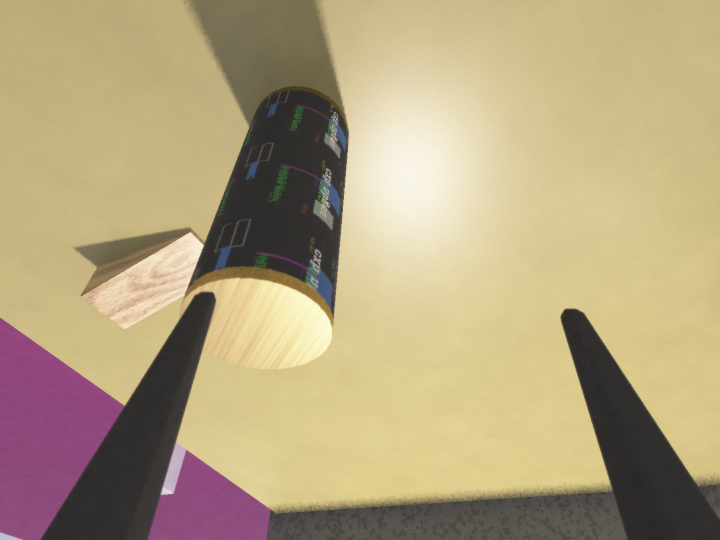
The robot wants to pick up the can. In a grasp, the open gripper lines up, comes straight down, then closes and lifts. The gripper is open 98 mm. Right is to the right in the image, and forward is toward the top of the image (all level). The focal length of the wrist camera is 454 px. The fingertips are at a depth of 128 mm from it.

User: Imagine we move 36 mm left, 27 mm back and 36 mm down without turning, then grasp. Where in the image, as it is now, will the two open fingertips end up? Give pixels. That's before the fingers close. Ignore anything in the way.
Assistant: (160, 269) and (417, 281)

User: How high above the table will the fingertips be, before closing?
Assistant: 111 mm

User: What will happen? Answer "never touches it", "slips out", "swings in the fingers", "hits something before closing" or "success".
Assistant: success

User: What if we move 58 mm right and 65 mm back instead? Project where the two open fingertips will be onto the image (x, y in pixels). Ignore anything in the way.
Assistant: (406, 409) and (661, 420)

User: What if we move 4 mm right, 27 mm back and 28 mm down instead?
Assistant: (262, 286) and (528, 299)
